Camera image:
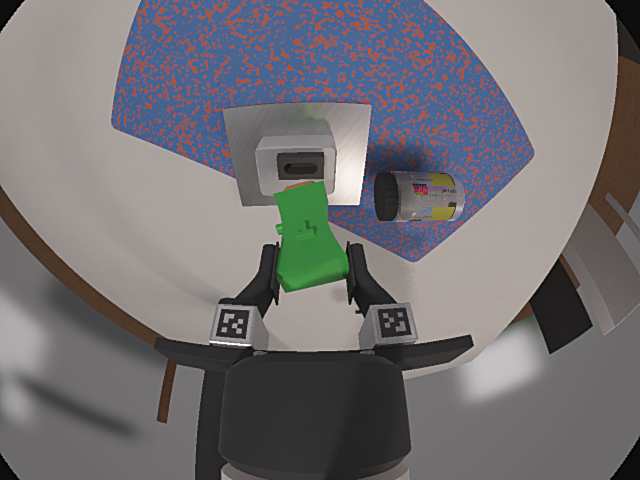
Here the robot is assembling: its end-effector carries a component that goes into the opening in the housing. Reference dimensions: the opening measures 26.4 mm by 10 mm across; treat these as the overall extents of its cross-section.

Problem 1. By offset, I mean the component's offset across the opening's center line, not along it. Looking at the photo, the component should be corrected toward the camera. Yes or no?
Yes
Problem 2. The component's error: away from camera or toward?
Away from the camera.
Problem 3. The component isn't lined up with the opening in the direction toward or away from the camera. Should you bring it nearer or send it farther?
Nearer
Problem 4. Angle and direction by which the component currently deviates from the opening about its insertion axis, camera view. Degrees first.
12° counterclockwise
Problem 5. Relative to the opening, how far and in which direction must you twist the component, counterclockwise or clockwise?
Twist it 12° clockwise.
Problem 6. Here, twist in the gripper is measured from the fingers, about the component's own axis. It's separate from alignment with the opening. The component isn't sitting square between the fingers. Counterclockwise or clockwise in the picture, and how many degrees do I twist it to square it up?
Clockwise, 12°
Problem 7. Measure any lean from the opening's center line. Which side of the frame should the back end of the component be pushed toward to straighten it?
Left
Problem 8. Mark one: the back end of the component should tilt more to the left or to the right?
left
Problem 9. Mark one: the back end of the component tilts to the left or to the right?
right
